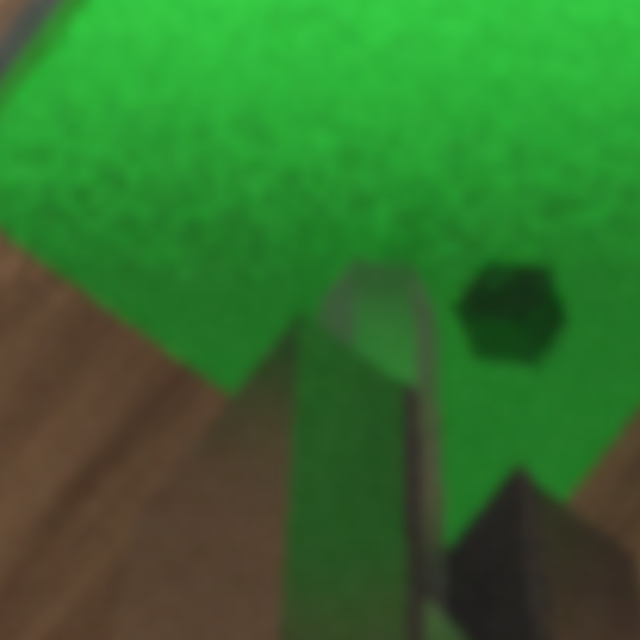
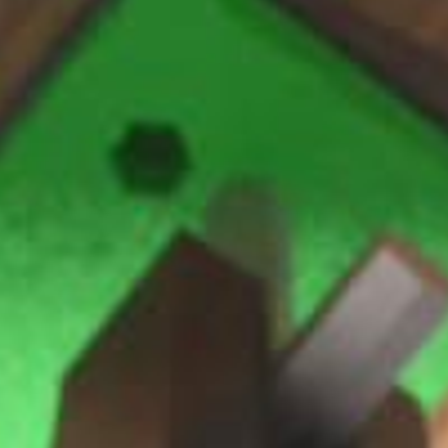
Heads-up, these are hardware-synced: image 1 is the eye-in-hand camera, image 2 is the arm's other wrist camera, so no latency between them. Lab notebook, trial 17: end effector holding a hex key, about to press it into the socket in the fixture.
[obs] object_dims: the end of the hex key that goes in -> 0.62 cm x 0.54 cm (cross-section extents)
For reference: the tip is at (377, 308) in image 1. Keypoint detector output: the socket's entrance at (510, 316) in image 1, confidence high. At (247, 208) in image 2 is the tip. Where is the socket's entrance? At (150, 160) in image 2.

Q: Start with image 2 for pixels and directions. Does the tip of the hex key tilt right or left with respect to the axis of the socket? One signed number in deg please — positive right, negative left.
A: -2
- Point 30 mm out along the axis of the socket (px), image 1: (557, 535)
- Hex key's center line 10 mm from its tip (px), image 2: (247, 256)
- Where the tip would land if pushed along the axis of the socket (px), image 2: (249, 188)
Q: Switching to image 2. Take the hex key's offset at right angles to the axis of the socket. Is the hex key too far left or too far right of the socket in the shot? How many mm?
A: Right, 7.7 mm
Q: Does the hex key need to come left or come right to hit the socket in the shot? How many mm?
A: Left, 7.7 mm
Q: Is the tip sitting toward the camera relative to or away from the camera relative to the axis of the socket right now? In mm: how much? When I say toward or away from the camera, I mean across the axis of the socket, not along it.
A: Away, 0.9 mm
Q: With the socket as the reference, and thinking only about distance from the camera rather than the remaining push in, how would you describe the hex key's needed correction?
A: Closer to the camera
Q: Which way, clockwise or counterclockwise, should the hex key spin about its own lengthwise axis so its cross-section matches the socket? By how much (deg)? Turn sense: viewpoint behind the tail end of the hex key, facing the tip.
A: 0°
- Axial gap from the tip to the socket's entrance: 4.4 mm
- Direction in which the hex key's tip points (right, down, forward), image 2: [0.00, -0.17, 0.98]
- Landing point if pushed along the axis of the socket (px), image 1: (374, 280)
